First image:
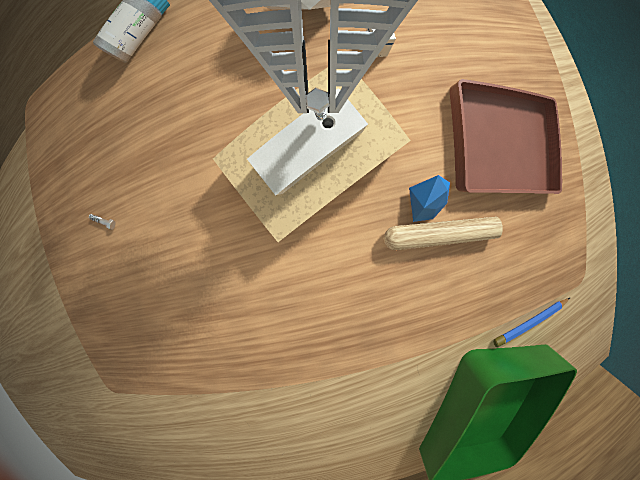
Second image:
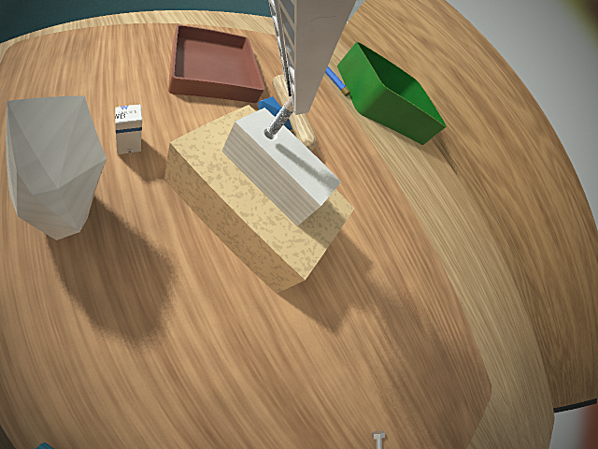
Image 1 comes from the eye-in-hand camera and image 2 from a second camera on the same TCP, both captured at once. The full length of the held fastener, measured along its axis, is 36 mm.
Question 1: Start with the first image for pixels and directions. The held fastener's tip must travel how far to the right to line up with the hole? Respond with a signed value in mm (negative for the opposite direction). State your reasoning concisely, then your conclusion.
Tip at (321, 115), hole at (327, 122)
Gap along the axis ≈ 6.2 mm
Pushed straight in, it lands at (321, 117)
Its miss has a component of 6.5 px to the left
Scale that way ≈ 1.79 px/mm
Offset = 6.5 / 1.79 = 3.6 mm
Answer: 3.6
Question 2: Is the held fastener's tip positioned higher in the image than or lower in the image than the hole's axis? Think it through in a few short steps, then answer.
Tip at (321, 115), hole at (327, 122)
Gap along the axis ≈ 6.2 mm
Pushed straight in, it lands at (321, 117)
Its miss has a component of 4.8 px toward the top of the picture
Scale that way ≈ 1.69 px/mm
Offset = 4.8 / 1.69 = 2.8 mm
Answer: higher
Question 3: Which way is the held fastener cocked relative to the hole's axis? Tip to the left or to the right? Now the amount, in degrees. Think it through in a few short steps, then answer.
Tip at (321, 115)
30 mm back along its center line: (318, 102)
If it were straight, that would be at (319, 99)
The difference has a component of 1.8 px to the left
At about 2.3 px/mm, that's 1.8 / 2.3 = 0.8 mm
Its back end leans asin(0.8 / 30) = 2° that way, so its tip points to the right
Answer: 2 degrees right
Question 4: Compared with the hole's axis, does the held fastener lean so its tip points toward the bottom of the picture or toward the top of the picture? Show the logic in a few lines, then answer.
Tip at (321, 115)
30 mm back along its center line: (318, 102)
If it were straight, that would be at (319, 99)
The difference has a component of 3.0 px toward the bottom of the picture
At about 2.12 px/mm, that's 3.0 / 2.12 = 1.4 mm
Its back end leans asin(1.4 / 30) = 3° that way, so its tip points toward the top of the picture
Answer: up
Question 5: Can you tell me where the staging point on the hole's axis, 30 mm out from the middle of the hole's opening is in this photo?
(328, 109)
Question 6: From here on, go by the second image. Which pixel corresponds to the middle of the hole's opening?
(270, 134)
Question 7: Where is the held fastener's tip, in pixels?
(271, 130)
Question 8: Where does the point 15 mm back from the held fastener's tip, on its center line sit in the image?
(285, 112)
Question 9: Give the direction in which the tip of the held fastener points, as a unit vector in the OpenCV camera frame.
[-0.55, 0.40, 0.73]
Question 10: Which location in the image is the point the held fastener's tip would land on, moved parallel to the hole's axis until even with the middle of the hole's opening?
(267, 138)
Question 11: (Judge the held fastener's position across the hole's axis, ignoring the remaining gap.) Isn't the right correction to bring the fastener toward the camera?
No
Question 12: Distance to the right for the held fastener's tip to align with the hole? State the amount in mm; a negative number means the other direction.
0.4
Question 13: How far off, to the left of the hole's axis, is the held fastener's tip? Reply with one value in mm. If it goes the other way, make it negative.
0.4
